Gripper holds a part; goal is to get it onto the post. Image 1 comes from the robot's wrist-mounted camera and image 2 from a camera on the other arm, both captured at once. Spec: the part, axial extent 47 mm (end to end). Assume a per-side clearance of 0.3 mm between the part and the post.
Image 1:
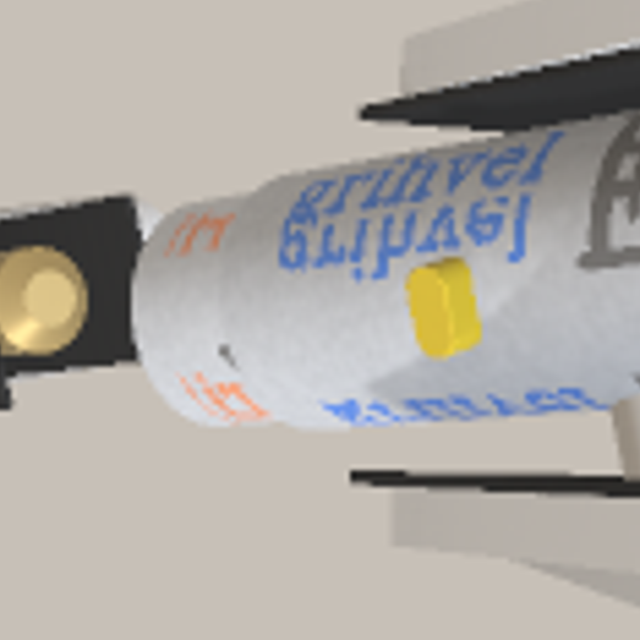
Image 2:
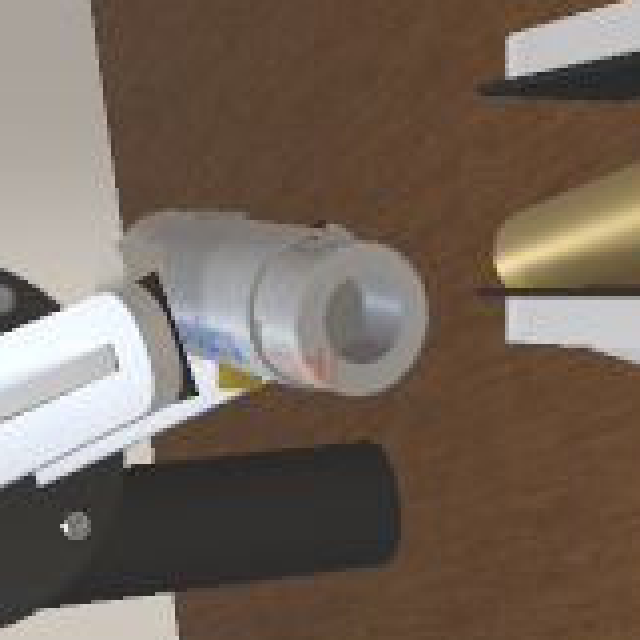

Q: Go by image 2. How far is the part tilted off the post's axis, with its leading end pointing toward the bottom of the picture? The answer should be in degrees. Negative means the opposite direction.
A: 16
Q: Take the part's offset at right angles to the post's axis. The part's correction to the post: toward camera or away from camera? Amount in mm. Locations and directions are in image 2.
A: Away from camera, 2.1 mm.
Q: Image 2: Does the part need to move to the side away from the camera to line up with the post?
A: Yes
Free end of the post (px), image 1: [50, 298]
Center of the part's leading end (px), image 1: [209, 314]
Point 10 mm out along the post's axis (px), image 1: [111, 292]
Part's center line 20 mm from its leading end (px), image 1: [450, 284]
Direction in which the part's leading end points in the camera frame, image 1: [-0.64, 0.04, 0.76]
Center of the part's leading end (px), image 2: [364, 319]
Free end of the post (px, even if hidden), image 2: [522, 262]
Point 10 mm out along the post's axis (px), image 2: [459, 286]
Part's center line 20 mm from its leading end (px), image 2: [269, 299]
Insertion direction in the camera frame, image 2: [0.39, -0.19, -0.90]
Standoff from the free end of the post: 24.0 mm
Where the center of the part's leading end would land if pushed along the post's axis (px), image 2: [502, 267]
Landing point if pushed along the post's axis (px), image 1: [51, 327]
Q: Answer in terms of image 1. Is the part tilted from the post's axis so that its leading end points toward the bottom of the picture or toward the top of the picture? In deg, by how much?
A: 2° down
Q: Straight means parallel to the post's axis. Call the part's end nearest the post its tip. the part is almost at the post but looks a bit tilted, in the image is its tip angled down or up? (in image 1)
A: its tip is angled down.
